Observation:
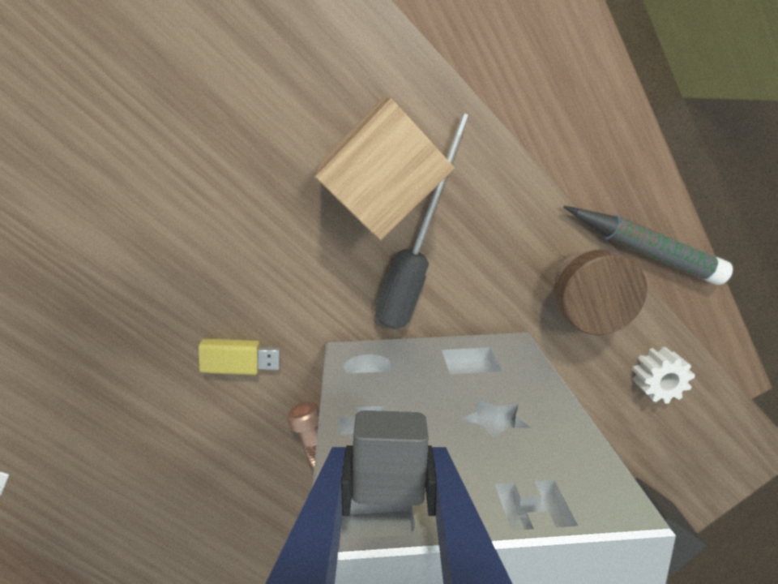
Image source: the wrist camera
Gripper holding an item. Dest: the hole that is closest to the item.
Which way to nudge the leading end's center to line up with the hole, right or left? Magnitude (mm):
Left, 3.9 mm

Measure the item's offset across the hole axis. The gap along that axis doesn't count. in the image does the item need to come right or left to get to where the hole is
left

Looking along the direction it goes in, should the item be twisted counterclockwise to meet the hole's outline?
Yes.

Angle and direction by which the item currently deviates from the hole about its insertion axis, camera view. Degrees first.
4° clockwise

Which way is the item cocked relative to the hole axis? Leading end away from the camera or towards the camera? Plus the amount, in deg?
Towards, 4°

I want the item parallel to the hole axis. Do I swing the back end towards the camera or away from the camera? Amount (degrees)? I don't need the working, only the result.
Towards, 4°

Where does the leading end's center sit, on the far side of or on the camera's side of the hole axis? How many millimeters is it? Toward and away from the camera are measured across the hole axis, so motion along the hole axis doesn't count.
Camera's side, 4.9 mm

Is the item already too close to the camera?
Yes

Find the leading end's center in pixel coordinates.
(388, 487)

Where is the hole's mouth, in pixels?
(377, 514)

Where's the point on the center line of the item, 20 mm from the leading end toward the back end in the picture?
(390, 431)

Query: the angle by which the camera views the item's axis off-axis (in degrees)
54°

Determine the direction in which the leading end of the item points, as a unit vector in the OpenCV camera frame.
[-0.04, 0.96, 0.28]

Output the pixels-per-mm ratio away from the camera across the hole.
2.2

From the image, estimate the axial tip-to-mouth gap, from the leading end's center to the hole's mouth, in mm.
15.0 mm

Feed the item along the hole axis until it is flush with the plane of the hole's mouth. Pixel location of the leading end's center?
(389, 525)

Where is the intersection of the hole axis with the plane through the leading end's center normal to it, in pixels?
(375, 477)
